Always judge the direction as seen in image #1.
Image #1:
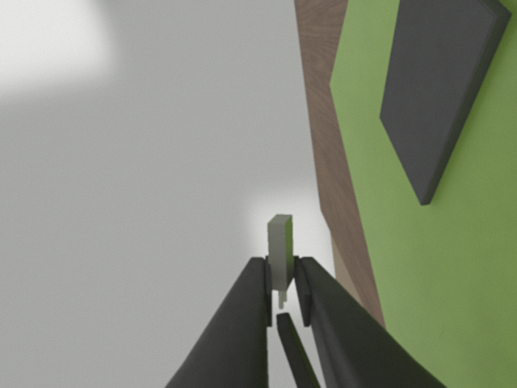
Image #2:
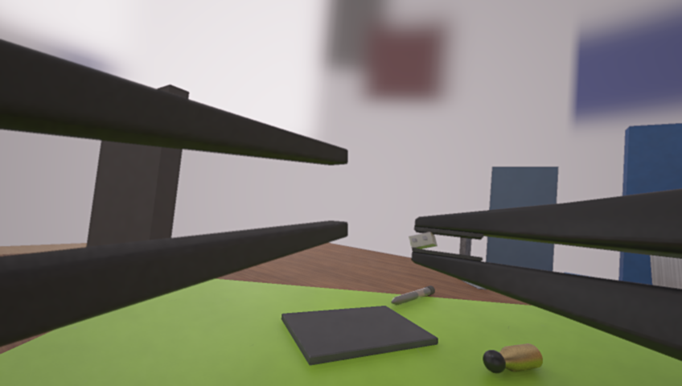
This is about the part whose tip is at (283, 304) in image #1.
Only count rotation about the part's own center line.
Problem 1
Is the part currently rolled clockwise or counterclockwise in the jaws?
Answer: clockwise
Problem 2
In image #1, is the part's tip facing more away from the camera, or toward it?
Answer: away
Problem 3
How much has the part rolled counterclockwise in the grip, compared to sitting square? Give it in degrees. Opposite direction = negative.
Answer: -18
